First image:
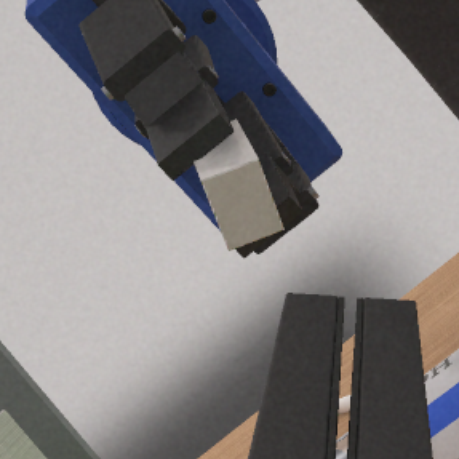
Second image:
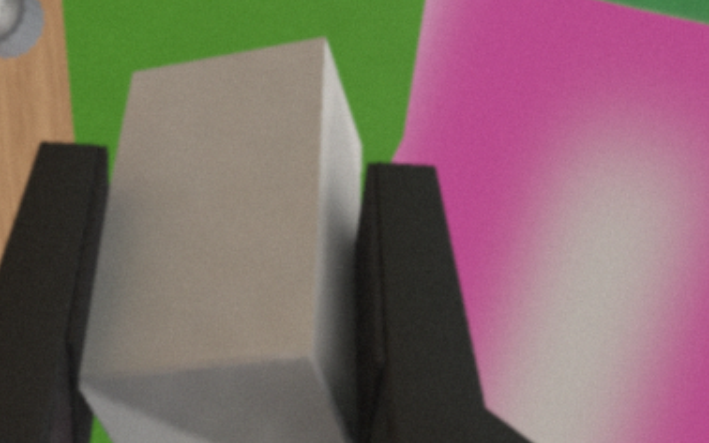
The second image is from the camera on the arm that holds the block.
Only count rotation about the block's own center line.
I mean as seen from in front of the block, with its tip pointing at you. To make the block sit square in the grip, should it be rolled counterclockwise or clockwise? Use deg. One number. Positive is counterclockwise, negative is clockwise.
+19

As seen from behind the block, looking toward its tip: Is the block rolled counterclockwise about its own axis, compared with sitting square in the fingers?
yes

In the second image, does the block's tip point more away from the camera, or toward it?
away

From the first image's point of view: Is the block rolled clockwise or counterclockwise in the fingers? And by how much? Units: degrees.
clockwise, 19°

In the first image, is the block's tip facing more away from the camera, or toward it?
toward
